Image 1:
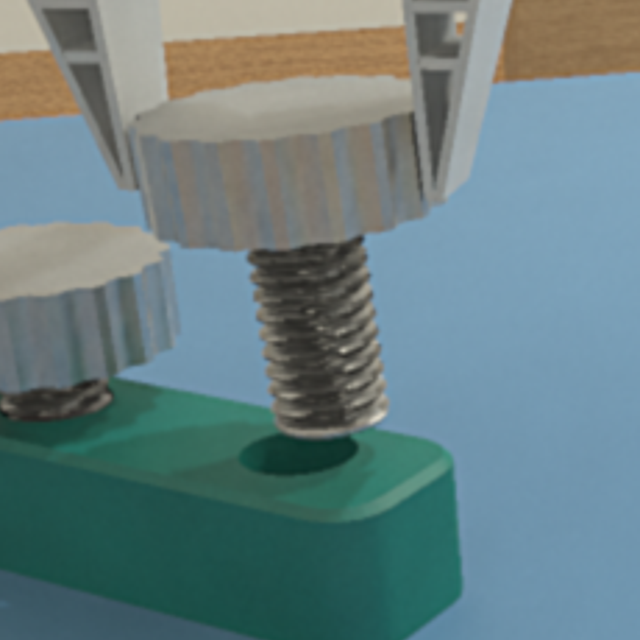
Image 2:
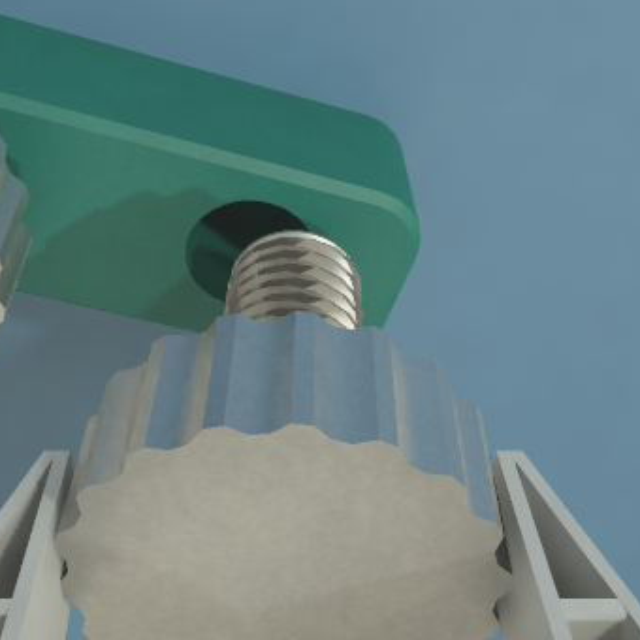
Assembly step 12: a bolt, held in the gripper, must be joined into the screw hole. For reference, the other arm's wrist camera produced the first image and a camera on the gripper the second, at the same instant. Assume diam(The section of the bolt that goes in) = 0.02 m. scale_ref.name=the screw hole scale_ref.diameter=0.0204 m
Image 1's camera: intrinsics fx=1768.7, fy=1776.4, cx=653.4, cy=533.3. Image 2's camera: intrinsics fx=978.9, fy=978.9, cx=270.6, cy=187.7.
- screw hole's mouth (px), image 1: (298, 452)
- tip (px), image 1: (332, 419)
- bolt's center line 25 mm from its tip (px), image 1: (310, 275)
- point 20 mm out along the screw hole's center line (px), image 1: (286, 340)
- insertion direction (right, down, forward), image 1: [0.02, 0.90, 0.43]
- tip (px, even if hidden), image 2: (294, 280)
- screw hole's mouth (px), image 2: (250, 255)
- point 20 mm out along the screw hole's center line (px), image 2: (247, 340)
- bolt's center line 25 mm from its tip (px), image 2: (289, 399)
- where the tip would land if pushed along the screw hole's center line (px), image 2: (293, 255)
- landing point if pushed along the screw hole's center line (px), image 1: (336, 454)
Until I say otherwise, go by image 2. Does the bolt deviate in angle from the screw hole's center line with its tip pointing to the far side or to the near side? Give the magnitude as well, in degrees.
near side, 0.2°
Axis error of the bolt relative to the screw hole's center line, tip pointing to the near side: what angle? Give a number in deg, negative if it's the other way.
0.2
